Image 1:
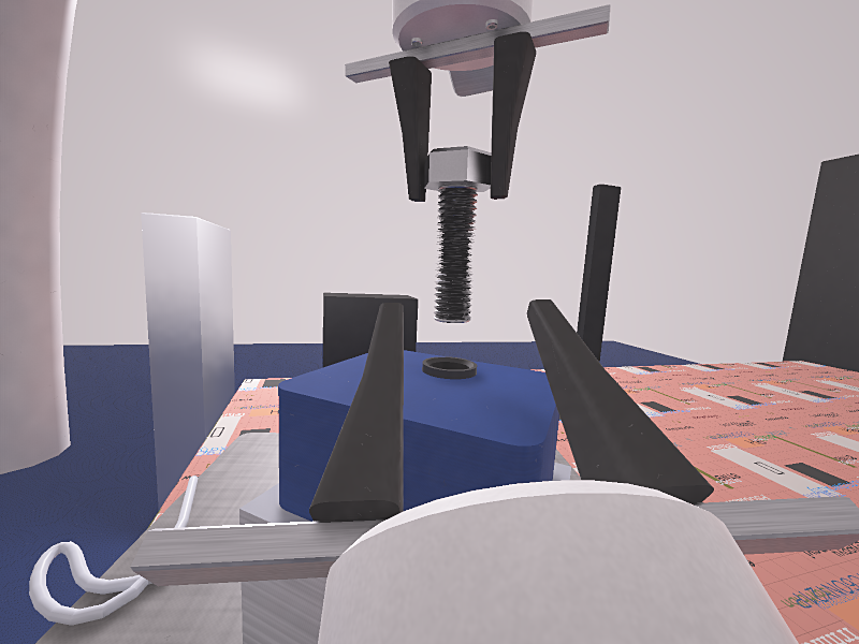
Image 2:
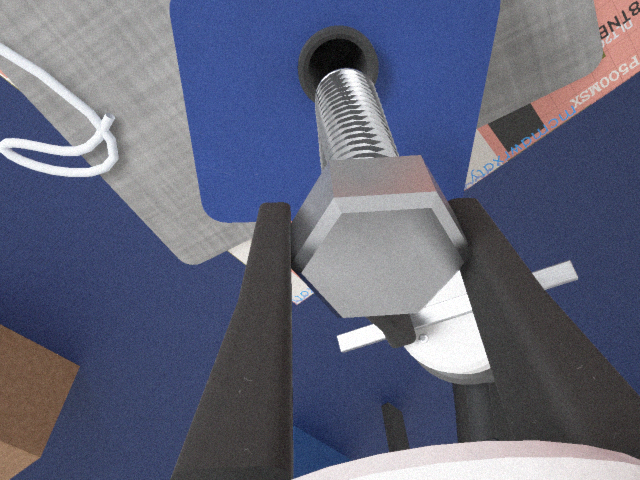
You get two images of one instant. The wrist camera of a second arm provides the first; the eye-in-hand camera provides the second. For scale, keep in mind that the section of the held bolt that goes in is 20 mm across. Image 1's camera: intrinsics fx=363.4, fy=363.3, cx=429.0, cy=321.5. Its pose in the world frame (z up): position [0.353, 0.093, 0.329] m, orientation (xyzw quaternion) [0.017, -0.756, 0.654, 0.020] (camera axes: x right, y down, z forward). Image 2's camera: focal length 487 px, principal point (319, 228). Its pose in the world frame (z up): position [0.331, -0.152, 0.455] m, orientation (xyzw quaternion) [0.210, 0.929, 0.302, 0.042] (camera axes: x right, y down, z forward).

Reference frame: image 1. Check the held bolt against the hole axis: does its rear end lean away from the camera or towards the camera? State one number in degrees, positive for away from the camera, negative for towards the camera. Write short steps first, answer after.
If it were straight, the held bolt would be seen about 82° from end-on
It's seen about 80° from end-on
Its rear end leans 82 - 80 = 2° towards the camera, so its leading end points away from the camera
Final answer: -2
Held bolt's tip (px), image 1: (452, 319)
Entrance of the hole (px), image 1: (449, 363)
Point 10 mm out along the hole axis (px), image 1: (450, 344)
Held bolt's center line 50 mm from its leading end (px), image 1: (456, 220)
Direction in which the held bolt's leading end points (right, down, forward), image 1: [-0.03, 0.98, 0.19]
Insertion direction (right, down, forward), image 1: [-0.05, 0.99, 0.14]
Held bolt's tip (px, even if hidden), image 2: (344, 96)
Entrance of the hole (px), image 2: (338, 71)
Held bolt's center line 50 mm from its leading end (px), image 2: (363, 181)
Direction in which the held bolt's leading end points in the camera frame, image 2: [-0.05, -0.62, 0.78]
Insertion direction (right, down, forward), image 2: [-0.05, -0.58, 0.81]
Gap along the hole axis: 23.5 mm
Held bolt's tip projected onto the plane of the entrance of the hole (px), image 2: (338, 73)
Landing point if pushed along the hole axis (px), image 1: (449, 363)
